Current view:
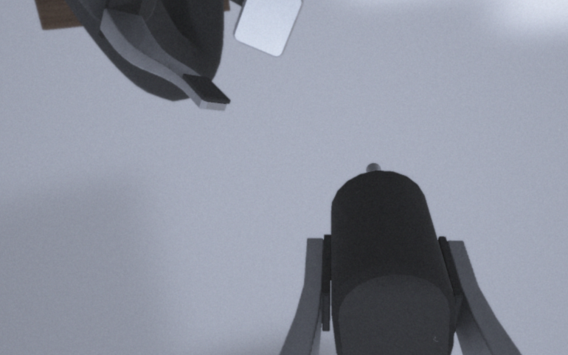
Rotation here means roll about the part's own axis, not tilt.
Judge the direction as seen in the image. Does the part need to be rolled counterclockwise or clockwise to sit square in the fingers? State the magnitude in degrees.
Clockwise, 6°
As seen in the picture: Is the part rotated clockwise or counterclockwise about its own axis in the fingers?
Counterclockwise
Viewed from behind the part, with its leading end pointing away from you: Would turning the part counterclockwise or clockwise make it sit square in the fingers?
Clockwise
